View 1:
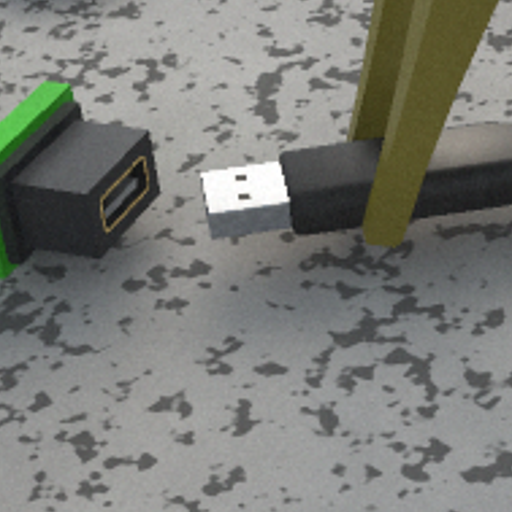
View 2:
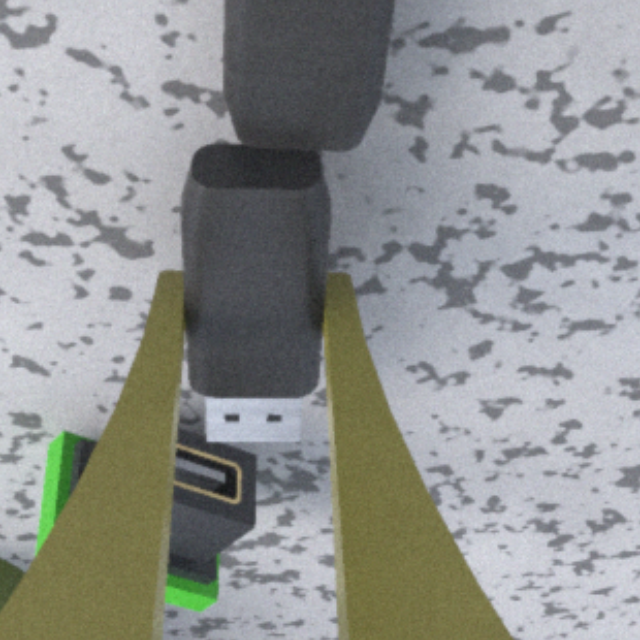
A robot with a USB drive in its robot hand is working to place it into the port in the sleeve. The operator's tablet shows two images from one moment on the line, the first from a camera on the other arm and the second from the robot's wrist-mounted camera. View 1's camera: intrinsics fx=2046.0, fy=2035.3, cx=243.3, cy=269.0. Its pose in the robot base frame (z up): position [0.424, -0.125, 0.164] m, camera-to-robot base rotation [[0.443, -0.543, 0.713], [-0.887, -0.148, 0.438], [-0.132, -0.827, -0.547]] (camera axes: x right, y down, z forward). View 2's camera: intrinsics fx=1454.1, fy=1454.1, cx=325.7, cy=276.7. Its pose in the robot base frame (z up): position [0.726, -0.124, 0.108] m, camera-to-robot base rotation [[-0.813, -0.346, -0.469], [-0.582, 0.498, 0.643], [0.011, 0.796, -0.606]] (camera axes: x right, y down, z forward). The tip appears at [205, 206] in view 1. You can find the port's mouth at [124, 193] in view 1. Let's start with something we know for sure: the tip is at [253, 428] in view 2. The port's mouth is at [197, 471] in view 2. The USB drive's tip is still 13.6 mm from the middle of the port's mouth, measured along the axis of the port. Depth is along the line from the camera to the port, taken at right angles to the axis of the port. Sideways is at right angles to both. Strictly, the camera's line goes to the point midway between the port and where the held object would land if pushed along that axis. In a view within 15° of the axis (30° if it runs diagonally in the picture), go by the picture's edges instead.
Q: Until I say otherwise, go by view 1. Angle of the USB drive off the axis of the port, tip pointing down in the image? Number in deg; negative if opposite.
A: 17
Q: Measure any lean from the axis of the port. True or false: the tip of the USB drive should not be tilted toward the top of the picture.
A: False
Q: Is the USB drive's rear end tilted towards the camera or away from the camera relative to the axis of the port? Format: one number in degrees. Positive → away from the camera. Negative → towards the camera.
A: 29
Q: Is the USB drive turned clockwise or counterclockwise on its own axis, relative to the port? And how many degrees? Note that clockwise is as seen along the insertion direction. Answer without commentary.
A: 0°
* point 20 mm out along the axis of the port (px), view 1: [244, 212]
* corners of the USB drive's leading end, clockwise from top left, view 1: [199, 172], [207, 214], [211, 240], [203, 197]
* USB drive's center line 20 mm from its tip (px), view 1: [341, 186]
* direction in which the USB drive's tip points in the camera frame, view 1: [-0.99, 0.15, -0.04]
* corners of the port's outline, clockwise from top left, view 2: [158, 441], [237, 468], [236, 500], [156, 474]
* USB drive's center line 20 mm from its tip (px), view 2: [254, 335]
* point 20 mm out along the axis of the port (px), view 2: [281, 406]
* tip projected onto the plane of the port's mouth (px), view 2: [197, 471]
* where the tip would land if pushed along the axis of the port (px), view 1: [124, 193]
